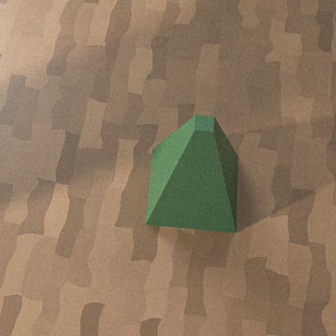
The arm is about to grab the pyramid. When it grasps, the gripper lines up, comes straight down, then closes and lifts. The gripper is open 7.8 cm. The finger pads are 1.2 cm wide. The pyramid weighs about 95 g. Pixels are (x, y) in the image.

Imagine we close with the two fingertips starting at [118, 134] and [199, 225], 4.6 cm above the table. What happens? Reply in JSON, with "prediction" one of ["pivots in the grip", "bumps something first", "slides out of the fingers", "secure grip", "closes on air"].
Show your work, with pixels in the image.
Way in: clear.
Between the pads: nothing. They close 0.6 cm to the side of it.
Answer: {"prediction": "closes on air"}
